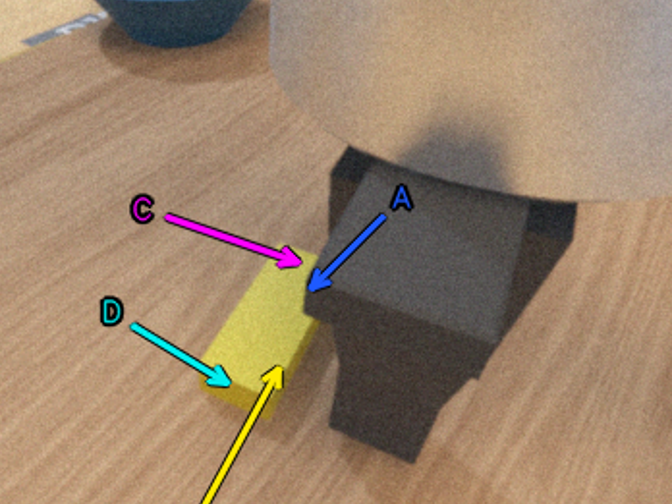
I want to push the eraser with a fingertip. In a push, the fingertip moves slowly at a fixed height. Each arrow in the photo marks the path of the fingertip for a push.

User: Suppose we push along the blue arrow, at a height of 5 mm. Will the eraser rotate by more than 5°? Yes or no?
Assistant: No
